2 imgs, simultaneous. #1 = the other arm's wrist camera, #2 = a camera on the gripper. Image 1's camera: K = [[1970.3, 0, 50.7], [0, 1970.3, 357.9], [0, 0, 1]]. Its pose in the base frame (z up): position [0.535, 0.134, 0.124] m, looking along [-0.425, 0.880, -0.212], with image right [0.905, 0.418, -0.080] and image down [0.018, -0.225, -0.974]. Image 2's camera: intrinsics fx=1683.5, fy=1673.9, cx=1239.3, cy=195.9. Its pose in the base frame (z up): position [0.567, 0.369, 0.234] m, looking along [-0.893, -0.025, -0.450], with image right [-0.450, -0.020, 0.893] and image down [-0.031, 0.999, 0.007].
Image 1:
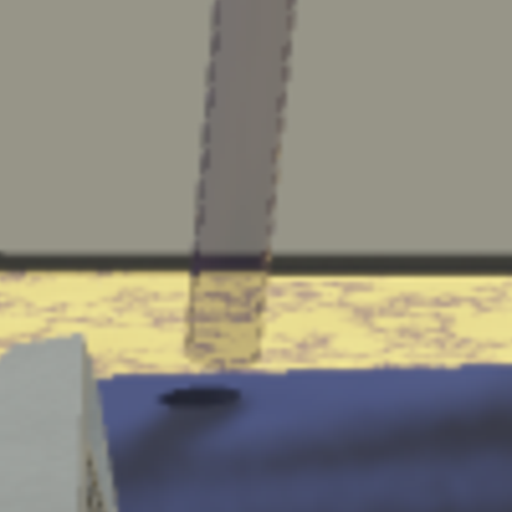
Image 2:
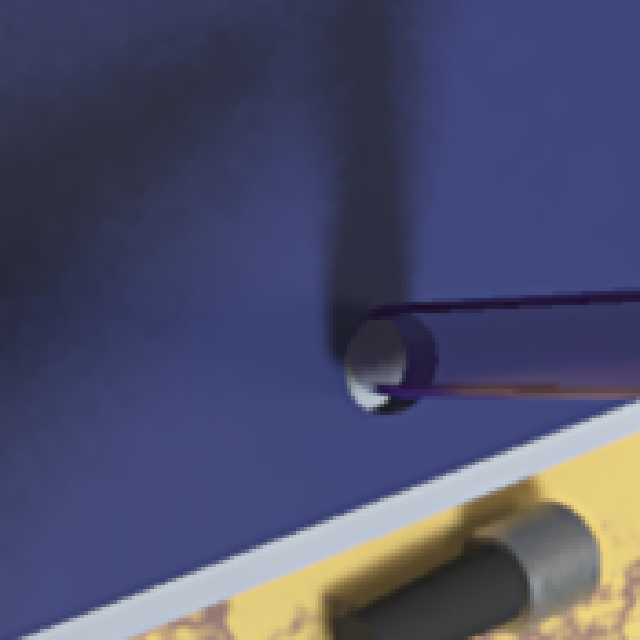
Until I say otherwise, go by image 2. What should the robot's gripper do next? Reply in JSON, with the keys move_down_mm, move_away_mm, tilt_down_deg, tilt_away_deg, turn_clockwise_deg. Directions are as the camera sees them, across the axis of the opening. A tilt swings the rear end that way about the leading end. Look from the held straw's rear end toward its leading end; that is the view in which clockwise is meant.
{"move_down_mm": 1.4, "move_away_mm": 4.7, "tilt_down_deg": 3, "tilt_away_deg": 11, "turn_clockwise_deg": 0}
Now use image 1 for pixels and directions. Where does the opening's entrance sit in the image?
(199, 396)
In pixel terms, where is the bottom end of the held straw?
(221, 356)
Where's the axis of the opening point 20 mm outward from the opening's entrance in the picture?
(190, 256)
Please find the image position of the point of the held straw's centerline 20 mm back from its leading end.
(234, 217)
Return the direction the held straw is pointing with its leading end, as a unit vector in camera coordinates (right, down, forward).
[-0.06, 0.94, 0.35]
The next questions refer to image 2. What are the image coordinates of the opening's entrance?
(392, 362)
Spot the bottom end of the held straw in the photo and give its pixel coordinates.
(395, 350)
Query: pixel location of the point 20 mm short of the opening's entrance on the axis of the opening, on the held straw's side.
(513, 372)
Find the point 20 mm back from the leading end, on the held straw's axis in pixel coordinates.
(489, 347)
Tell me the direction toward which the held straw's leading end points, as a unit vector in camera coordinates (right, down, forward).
[-0.80, 0.07, 0.60]
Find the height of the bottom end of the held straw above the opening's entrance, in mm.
6.3 mm
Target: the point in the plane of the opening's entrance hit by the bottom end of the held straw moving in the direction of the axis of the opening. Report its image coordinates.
(358, 347)
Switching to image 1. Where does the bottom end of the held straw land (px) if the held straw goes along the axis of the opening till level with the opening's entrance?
(224, 401)
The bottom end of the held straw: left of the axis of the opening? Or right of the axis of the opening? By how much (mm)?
Right, 3.5 mm
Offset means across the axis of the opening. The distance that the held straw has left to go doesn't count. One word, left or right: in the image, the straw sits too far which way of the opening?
right
